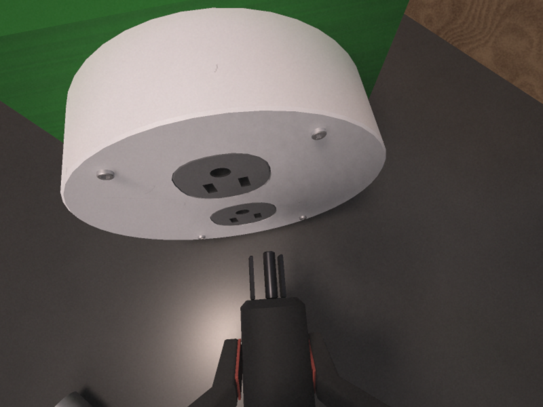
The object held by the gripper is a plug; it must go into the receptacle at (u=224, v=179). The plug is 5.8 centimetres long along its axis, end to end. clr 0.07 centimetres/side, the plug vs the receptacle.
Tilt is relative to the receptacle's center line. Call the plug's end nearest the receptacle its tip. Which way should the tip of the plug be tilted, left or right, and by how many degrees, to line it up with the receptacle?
Left, 6.3 degrees

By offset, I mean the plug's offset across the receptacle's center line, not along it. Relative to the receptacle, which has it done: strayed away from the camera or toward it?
away

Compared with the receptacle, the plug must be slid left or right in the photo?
Left
